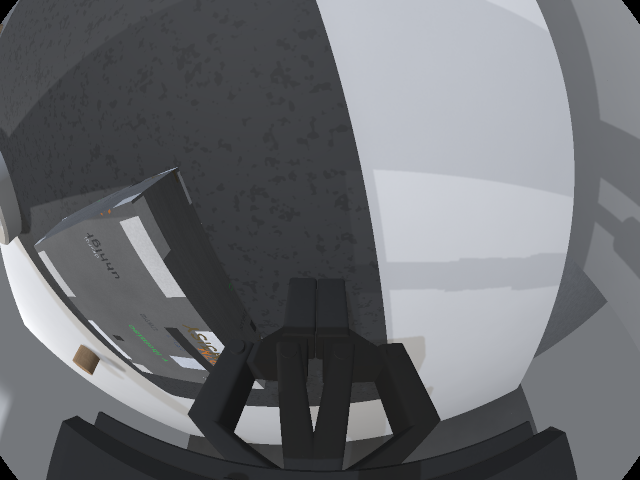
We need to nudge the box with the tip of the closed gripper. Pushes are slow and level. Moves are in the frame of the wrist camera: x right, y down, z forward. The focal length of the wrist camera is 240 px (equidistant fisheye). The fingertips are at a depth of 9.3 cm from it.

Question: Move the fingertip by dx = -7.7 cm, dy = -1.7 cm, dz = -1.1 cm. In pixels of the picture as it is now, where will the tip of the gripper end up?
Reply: (137, 249)

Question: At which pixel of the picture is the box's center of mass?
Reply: (145, 308)

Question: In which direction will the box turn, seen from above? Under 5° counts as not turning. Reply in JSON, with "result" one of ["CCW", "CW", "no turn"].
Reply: {"result": "CCW"}
